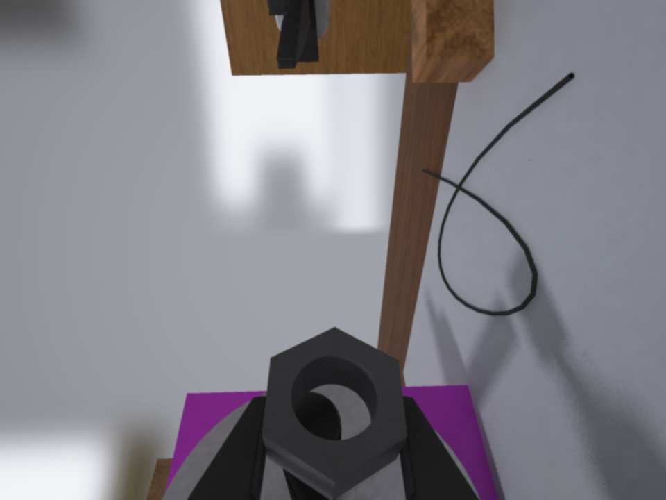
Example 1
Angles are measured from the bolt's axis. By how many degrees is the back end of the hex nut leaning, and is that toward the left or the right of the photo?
2°, toward the right.
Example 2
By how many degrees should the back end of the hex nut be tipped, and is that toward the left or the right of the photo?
2°, toward the left.
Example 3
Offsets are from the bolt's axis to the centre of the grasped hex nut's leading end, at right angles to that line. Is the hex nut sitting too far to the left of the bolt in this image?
No
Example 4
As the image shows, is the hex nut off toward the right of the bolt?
Yes
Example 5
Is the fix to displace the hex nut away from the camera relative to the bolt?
Yes
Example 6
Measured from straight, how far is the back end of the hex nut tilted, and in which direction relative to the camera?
2°, toward the camera
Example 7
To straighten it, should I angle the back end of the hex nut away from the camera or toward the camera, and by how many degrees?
Away from the camera, 2 degrees
